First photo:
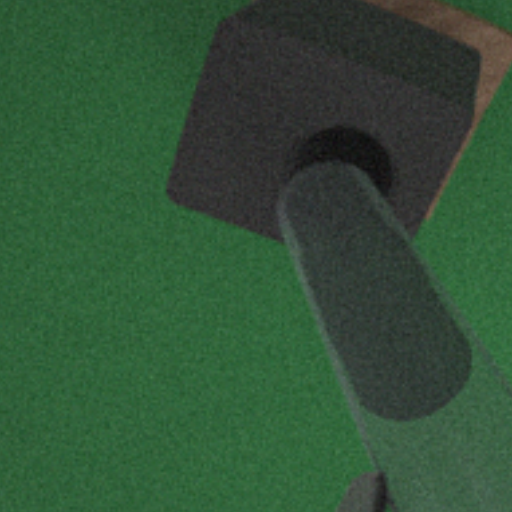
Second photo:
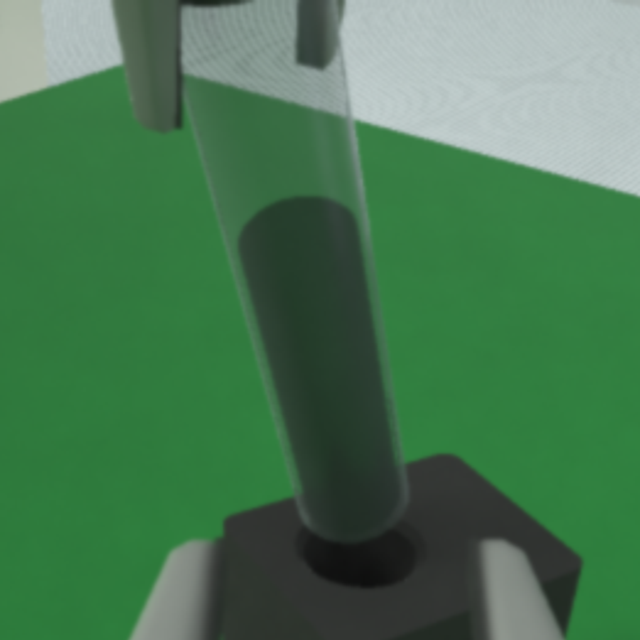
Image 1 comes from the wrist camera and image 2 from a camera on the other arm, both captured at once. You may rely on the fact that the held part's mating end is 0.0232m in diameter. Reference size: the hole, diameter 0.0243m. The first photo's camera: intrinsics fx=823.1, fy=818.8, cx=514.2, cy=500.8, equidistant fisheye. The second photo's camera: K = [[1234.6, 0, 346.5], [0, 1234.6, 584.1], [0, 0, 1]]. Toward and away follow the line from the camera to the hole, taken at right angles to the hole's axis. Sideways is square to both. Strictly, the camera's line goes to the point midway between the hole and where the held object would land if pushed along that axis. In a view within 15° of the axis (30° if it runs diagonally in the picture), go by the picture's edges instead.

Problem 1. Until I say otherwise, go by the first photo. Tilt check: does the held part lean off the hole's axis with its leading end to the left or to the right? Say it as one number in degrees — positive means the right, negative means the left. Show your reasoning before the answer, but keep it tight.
Leading end at x=327, y=207
50 mm back along its center line: x=380, y=308
If it were straight, that would be at x=274, y=322
The difference has a component of 90.7 px to the right
At about 5.56 px/mm, that's 90.7 / 5.56 = 16.3 mm
Its back end leans asin(16.3 / 50) = 19° that way, so its leading end points to the left
So: -19
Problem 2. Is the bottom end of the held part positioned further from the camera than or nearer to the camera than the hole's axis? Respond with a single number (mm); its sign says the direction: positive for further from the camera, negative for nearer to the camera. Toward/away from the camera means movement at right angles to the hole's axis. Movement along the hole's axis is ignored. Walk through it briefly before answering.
The first photo: leading end at x=327, y=207, hole at x=340, y=177
The second photo: leading end at x=353, y=499, hole at x=361, y=546
Let g be the gap along the axis, d the offset away from the first photo's camera, and s the offset to the right in the first photo
s ≈ 0.2 mm
In the first photo it looks 7.6 mm out along the axis: 0.41 g + 0.91 d = 7.6
In the second photo it looks 9.6 mm out along the axis: 0.81 g + 0.5 d - 0.33 s = 9.6
Solving: g = 9.4 mm, d = 4.1 mm
So: 4.1
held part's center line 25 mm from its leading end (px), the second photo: x=337, y=422
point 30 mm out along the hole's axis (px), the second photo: x=372, y=423
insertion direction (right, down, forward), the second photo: [-0.07, 0.78, 0.62]
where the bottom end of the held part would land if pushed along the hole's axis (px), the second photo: x=350, y=536
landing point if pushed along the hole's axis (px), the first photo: x=334, y=191
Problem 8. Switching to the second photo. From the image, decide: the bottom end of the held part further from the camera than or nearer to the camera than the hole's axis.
further
